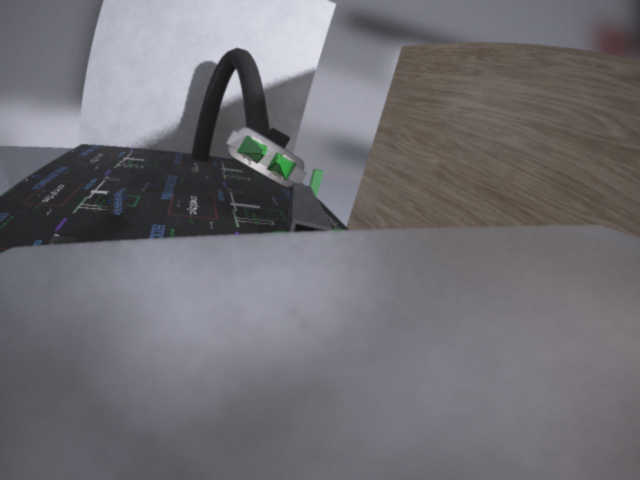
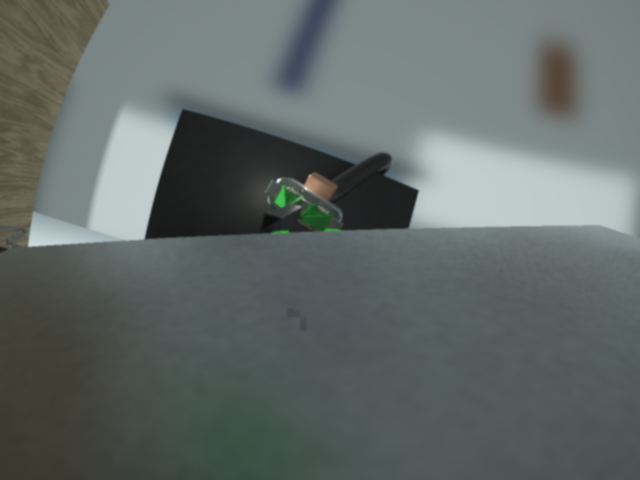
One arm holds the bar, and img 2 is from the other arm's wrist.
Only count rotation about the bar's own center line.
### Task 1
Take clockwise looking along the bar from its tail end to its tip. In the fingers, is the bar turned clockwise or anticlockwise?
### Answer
clockwise

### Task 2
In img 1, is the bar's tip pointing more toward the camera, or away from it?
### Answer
away
